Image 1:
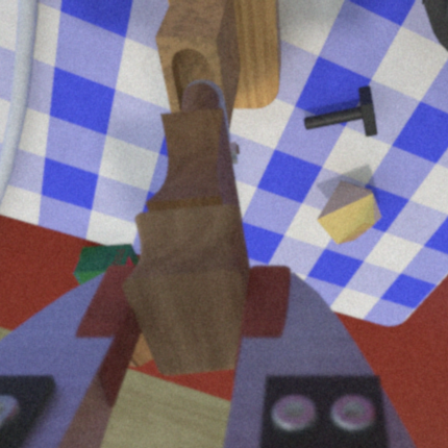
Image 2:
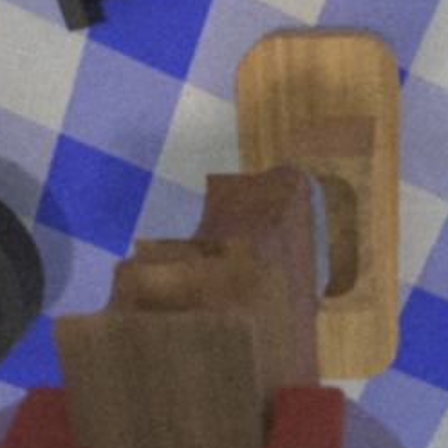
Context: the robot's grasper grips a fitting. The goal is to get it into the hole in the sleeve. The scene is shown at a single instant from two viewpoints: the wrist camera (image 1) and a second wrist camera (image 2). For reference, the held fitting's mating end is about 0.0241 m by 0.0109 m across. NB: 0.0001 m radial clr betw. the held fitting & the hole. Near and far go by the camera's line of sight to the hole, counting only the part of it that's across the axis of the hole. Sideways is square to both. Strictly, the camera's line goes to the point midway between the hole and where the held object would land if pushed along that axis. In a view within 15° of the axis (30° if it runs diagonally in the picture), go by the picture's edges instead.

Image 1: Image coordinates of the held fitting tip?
(208, 116)
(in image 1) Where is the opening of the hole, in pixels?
(194, 89)
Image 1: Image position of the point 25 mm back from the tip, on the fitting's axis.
(205, 167)
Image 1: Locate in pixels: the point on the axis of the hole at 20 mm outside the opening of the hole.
(183, 125)
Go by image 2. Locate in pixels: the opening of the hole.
(329, 238)
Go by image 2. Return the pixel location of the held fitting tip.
(298, 235)
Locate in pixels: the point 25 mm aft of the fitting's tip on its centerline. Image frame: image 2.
(269, 281)
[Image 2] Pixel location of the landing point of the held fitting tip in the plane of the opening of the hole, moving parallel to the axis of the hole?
(302, 220)
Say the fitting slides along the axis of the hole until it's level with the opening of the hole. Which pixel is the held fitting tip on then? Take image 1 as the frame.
(212, 99)
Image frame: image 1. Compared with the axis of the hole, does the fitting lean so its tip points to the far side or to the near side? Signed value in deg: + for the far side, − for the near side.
3
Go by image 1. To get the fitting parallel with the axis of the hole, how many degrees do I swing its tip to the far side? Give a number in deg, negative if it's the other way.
-3
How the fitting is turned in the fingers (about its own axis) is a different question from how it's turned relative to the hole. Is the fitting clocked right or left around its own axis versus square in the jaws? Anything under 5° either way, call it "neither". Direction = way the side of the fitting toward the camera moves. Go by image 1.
neither
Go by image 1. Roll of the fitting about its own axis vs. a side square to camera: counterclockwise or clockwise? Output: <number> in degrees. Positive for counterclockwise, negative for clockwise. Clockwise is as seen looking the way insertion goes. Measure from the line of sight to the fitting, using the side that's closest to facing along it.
13
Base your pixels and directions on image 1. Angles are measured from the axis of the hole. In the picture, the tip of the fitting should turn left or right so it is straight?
right
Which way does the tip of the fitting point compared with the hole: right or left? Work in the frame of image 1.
Left
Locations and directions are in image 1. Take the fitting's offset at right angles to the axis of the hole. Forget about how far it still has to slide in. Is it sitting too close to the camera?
No
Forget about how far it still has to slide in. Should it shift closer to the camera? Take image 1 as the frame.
Yes
